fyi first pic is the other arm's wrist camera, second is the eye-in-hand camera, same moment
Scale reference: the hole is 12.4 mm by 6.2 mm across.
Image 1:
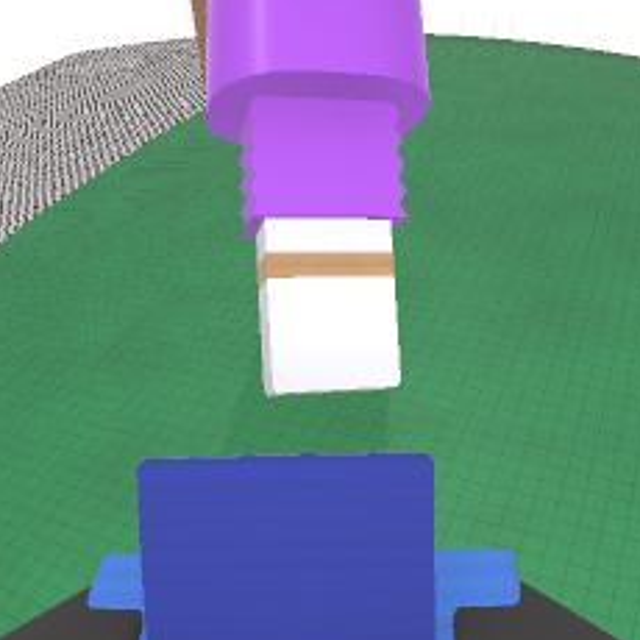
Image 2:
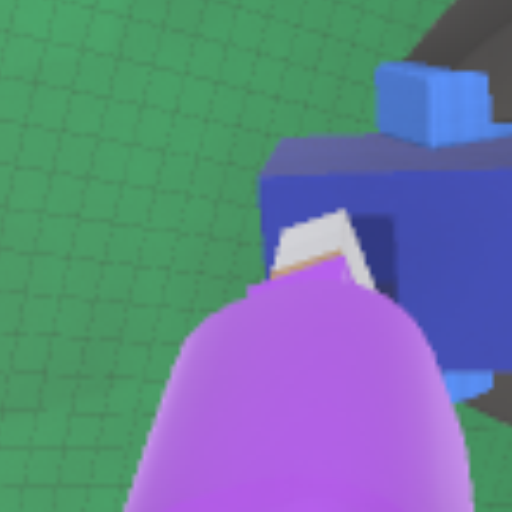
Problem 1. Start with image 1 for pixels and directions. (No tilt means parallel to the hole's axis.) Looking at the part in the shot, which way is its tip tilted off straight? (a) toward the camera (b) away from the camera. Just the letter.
b
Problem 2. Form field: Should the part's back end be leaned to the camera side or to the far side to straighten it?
The back end should be leaned 3° to the far side.
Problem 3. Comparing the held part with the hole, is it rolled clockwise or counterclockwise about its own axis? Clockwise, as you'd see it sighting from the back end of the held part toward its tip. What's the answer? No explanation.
Counterclockwise
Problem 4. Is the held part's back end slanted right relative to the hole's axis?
No
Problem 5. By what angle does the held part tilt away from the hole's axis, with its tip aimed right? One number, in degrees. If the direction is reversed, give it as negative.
3
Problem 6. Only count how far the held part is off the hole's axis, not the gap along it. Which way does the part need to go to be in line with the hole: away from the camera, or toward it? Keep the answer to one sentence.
It needs to go toward the camera.
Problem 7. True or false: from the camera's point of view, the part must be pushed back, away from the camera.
False
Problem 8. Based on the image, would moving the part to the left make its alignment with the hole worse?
No
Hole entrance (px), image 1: (305, 454)
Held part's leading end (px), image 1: (331, 391)
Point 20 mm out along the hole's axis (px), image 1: (304, 246)
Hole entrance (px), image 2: (362, 279)
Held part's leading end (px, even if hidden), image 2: (337, 277)
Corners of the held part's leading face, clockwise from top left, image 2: (285, 230), (344, 210), (387, 322), (330, 340)
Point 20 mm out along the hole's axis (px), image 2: (344, 362)
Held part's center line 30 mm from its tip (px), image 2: (320, 441)
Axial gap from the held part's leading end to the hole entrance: 6.0 mm
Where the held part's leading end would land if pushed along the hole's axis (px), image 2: (343, 256)
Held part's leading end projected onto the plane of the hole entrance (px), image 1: (332, 453)
